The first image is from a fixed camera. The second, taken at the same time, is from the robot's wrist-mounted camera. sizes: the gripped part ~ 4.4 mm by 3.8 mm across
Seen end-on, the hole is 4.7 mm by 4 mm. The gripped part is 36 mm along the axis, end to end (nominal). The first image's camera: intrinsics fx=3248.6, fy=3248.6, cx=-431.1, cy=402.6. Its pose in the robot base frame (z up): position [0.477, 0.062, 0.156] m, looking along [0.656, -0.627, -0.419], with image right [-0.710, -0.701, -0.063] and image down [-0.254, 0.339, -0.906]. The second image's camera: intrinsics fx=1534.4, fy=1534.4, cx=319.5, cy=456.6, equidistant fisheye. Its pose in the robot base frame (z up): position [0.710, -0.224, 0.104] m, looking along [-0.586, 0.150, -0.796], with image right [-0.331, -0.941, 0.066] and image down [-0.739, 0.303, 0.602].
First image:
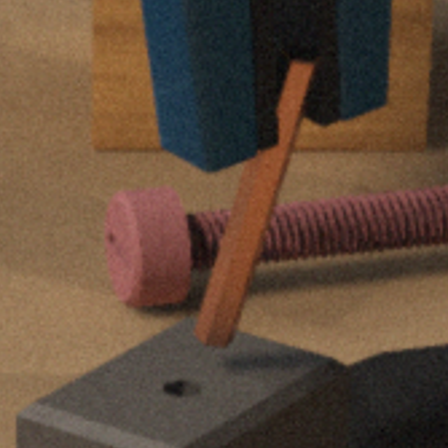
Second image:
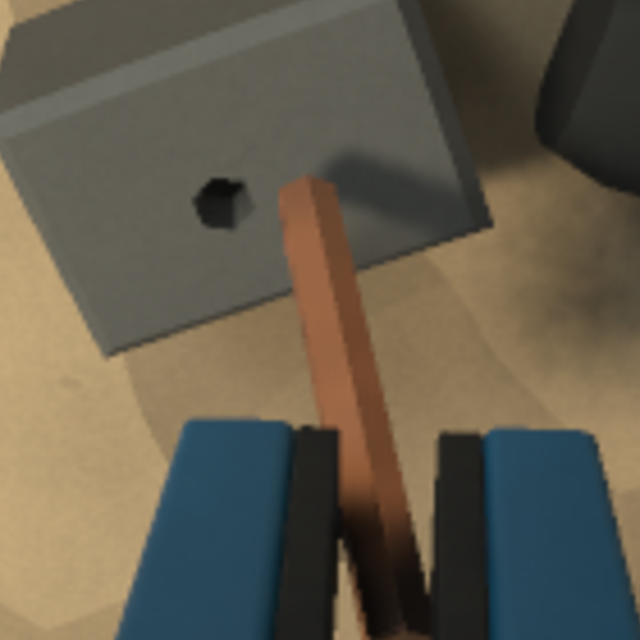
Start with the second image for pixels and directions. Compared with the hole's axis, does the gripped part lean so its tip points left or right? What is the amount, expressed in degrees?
left, 4 degrees
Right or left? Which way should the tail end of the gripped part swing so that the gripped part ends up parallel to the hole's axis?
left
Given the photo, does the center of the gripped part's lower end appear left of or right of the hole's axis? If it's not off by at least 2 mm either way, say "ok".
right
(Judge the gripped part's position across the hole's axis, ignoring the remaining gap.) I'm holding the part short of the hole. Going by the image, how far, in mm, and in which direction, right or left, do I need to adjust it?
5.8 mm, left
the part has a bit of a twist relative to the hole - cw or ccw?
cw
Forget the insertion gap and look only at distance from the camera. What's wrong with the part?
Too close to the camera.
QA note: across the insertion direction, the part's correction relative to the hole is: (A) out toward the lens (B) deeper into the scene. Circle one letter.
B
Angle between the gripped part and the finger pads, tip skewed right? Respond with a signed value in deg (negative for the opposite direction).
-12
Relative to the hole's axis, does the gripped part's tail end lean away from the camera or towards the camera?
away
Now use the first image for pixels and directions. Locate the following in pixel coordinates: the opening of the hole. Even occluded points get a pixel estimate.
[182, 388]
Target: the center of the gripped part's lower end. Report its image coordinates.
[213, 338]
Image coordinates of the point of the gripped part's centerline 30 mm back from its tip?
[285, 105]
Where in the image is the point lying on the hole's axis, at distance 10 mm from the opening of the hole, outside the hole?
[184, 304]
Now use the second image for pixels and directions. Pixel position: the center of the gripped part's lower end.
[305, 195]
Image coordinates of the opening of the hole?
[223, 204]
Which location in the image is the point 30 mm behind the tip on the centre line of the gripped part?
[381, 554]
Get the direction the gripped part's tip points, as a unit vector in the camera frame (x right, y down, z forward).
[-0.15, -0.79, 0.60]
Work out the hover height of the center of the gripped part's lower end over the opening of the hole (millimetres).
3.7 mm
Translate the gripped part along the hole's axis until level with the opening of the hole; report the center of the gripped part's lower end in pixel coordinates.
[302, 172]
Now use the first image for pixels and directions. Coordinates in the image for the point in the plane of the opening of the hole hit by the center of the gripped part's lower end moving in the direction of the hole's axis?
[212, 368]
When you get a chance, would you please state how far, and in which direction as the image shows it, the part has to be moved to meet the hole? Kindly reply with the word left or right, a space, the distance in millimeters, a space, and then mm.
left 3.2 mm
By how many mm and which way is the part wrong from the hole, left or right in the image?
3.2 mm right
